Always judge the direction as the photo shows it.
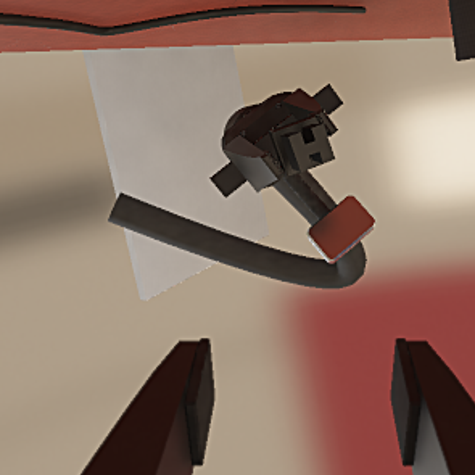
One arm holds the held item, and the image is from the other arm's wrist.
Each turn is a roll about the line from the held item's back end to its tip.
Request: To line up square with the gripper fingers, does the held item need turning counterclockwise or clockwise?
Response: counterclockwise
